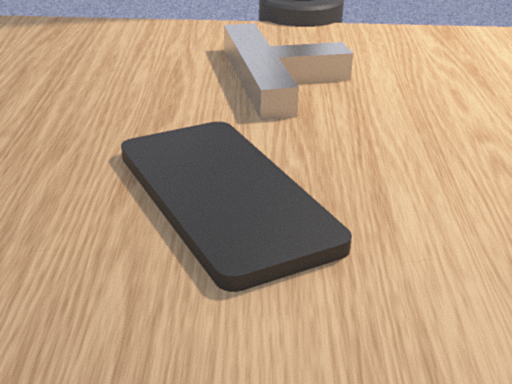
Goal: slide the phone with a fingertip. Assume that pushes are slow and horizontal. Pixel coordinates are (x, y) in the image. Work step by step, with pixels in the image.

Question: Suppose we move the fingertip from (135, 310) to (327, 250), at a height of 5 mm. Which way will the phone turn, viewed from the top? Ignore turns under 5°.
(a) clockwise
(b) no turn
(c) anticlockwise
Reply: Center of mass: (224, 191)
Looking along the push, its line passes 78 mm right of the center of mass.
Pushing on the right turns it counterclockwise.
Answer: c
